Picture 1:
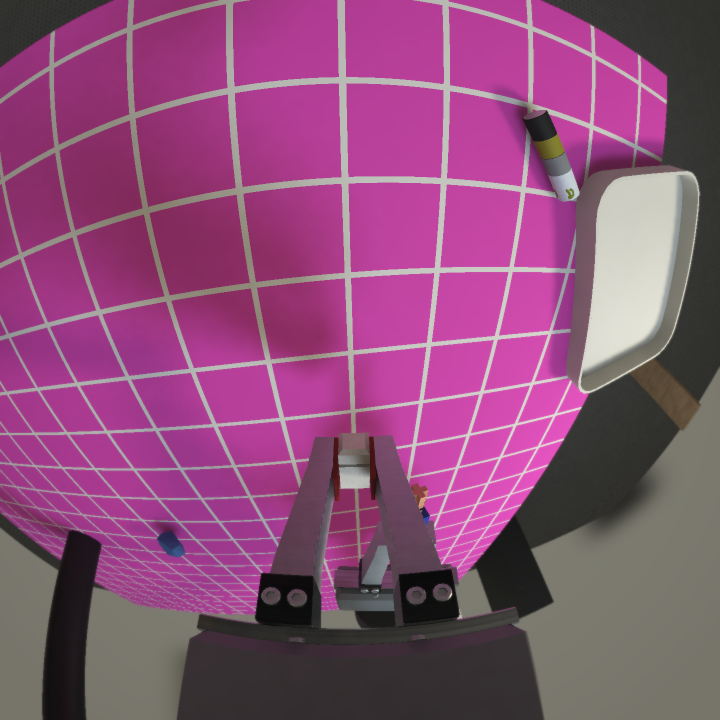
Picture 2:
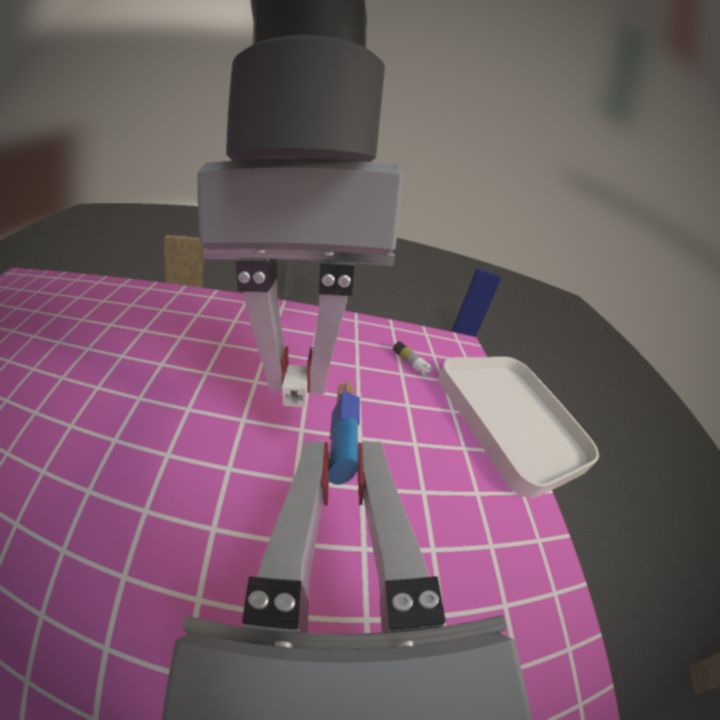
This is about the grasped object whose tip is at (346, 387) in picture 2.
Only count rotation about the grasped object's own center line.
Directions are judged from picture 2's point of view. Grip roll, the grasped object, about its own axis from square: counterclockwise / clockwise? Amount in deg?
Clockwise, 23 degrees
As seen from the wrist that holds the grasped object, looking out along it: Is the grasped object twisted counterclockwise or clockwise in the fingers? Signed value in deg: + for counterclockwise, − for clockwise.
-23
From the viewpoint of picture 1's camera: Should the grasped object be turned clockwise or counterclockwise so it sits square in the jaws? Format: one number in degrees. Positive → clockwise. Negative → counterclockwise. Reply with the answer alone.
+23
